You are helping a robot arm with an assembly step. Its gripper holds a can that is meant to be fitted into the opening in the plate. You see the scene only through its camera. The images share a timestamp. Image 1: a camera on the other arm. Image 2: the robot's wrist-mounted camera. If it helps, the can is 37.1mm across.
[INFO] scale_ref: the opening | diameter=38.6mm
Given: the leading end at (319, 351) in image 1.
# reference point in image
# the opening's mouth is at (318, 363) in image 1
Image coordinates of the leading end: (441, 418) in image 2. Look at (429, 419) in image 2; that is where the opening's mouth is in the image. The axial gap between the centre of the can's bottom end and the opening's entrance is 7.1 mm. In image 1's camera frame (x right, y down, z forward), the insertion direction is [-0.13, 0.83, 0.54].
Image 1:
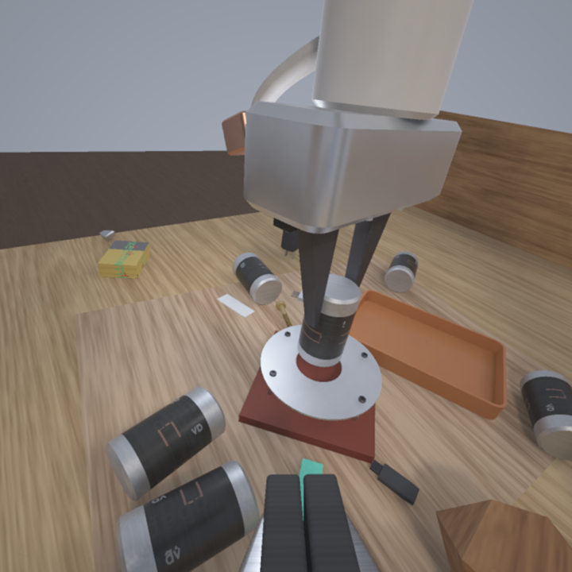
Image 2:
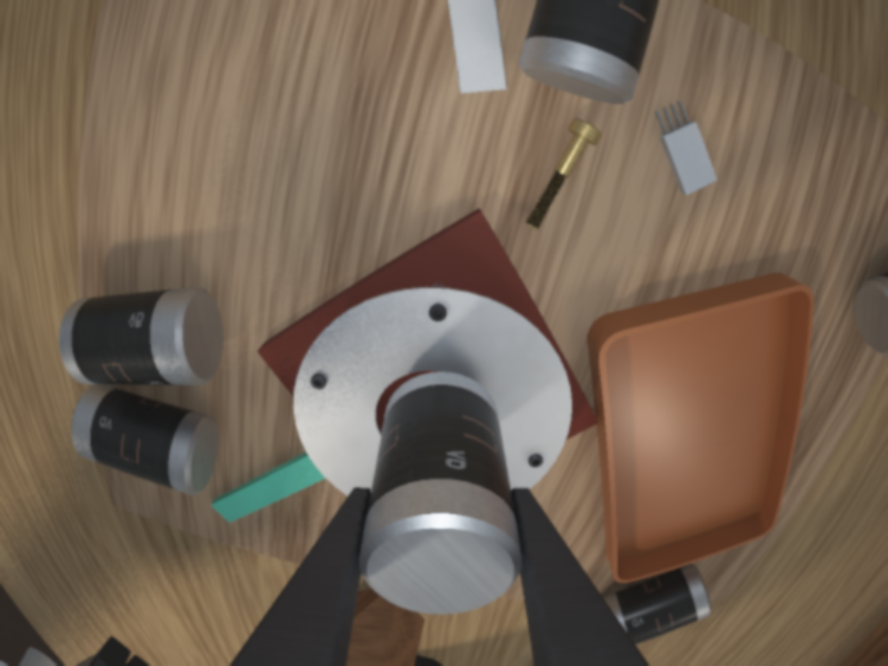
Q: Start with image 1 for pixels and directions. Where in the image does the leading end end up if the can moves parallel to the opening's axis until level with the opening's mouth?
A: (317, 357)
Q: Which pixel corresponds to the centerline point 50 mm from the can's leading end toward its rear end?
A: (332, 303)
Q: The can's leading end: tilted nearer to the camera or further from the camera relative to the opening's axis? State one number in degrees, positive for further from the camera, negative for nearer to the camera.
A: 0
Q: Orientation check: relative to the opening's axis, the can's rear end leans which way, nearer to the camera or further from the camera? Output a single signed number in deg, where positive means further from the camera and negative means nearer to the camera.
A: 0
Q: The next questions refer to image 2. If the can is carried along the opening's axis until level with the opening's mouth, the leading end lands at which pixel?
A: (441, 406)
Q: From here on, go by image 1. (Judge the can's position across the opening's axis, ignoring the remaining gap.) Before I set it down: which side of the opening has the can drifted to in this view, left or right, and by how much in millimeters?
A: Left, 2.4 millimeters
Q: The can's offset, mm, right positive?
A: -2.4 mm
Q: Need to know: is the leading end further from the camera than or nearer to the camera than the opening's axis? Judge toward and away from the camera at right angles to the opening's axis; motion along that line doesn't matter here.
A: further
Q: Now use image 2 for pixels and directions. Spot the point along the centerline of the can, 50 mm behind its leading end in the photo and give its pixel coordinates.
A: (440, 529)
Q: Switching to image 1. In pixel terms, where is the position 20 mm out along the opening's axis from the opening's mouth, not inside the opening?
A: (323, 345)
